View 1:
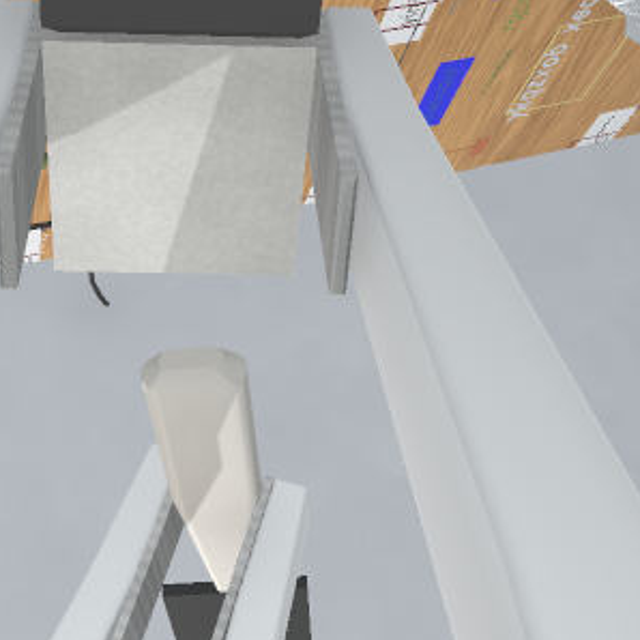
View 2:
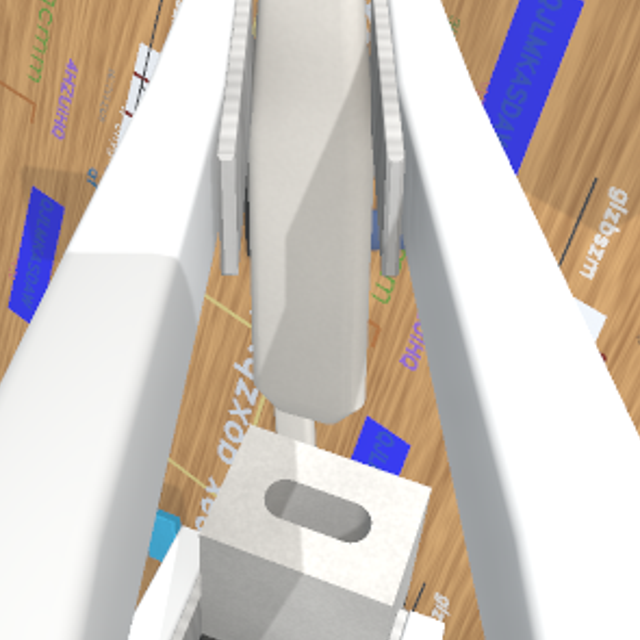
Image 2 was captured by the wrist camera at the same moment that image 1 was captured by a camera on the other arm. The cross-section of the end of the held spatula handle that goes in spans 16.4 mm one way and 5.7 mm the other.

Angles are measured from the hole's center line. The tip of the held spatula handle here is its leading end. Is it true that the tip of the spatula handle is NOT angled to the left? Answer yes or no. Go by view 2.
yes
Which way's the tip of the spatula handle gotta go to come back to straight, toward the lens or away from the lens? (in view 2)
Away
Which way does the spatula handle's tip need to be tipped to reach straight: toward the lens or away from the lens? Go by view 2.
Away from the lens, by 13°.
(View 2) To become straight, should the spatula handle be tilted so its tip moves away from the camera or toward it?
It should be tilted so its tip moves away from the camera.
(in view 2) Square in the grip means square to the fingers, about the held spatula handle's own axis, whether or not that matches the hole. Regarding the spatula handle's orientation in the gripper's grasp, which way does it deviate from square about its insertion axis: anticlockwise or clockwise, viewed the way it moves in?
Clockwise
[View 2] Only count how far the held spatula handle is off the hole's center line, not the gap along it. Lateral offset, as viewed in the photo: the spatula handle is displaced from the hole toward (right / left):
Left
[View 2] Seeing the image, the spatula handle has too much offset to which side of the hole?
The left
